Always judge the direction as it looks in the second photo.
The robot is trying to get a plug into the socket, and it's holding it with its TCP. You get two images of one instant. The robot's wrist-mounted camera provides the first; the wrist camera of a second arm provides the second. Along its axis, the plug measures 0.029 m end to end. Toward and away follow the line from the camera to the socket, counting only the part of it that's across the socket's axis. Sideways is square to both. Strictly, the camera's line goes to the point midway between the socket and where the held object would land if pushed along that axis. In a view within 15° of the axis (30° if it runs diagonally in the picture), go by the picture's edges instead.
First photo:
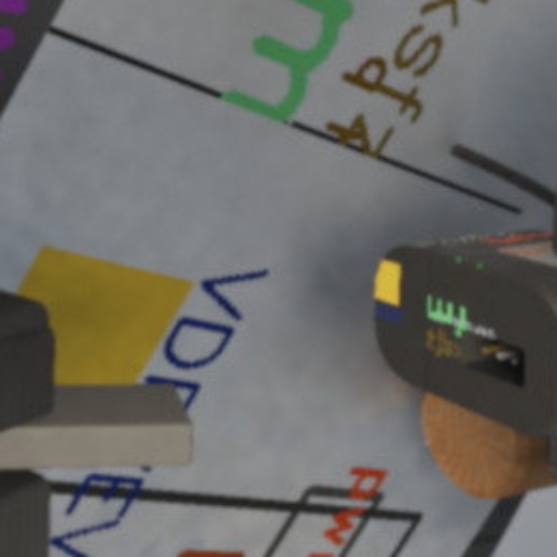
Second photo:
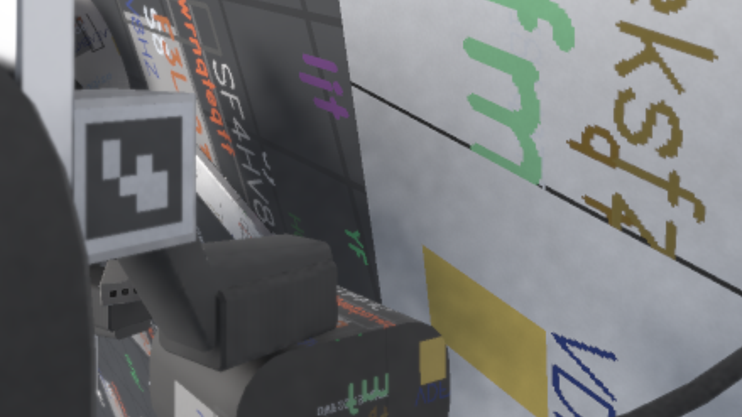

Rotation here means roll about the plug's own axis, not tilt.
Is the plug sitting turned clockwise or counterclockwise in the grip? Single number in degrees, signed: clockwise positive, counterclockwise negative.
-5
